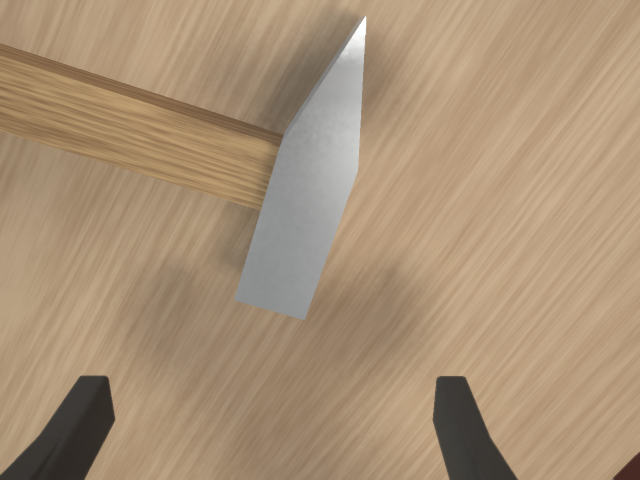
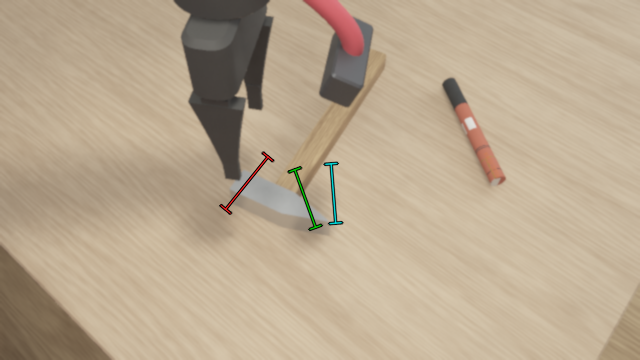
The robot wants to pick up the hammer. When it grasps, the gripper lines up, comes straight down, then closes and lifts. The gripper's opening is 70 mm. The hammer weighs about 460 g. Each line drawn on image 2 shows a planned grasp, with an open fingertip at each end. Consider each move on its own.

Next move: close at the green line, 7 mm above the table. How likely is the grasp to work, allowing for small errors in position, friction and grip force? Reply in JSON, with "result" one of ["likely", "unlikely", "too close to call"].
{"result": "unlikely"}

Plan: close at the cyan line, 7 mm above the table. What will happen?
The fingers miss it, and close on air.
